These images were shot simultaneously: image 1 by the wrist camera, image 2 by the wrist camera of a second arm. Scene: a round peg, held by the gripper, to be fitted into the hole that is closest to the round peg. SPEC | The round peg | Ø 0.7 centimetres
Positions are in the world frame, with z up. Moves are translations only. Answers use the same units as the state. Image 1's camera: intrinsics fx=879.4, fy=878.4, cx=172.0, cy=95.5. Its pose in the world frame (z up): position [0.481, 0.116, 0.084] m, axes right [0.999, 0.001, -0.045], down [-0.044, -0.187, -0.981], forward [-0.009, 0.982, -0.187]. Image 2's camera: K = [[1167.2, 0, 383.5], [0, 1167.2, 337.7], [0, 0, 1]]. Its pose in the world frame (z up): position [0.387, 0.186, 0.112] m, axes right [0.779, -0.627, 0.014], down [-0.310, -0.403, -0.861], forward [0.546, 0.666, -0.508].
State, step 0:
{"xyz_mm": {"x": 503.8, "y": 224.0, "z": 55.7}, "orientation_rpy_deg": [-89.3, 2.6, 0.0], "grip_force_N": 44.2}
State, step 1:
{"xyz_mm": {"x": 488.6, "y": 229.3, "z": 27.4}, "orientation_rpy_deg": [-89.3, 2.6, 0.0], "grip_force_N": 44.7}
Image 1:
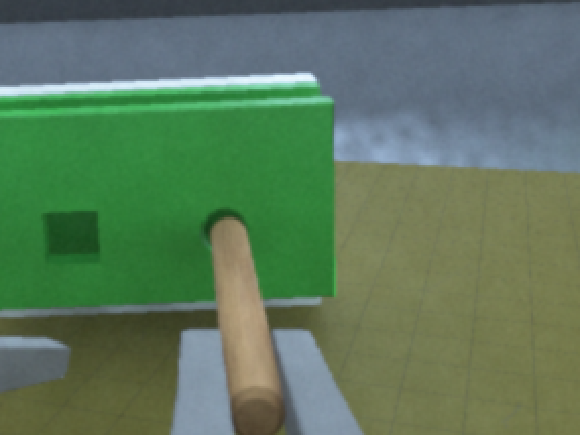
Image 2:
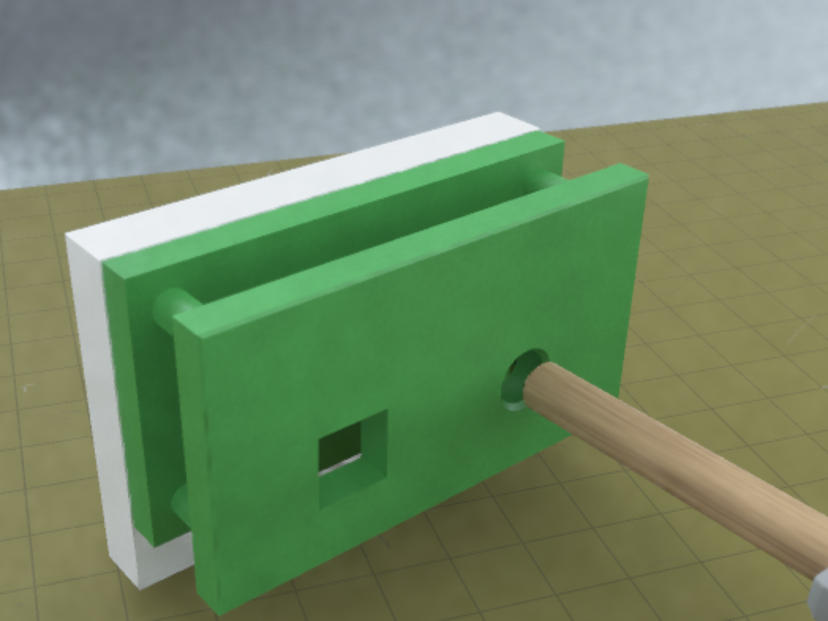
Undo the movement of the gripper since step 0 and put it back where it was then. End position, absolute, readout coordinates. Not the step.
{"x": 503.8, "y": 224.0, "z": 55.7}

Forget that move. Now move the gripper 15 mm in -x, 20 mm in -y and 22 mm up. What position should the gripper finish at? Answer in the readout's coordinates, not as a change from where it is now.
{"x": 473.6, "y": 209.3, "z": 49.4}

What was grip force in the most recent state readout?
44.7 N

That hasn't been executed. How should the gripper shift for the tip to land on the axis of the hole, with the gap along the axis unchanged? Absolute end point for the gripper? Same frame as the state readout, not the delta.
{"x": 487.9, "y": 229.3, "z": 27.4}
